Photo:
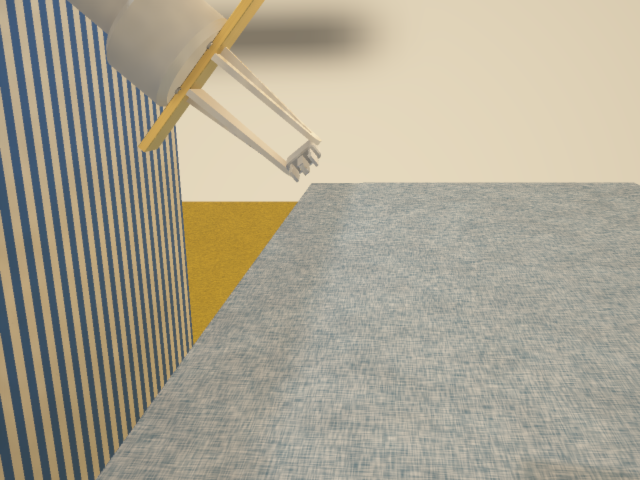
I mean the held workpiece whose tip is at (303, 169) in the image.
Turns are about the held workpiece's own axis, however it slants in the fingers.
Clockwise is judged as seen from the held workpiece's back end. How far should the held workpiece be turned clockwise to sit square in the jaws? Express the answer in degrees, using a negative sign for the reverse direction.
12

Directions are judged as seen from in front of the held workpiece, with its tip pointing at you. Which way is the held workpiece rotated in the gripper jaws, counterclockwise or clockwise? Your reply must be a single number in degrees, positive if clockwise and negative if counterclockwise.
12

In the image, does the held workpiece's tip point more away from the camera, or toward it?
toward
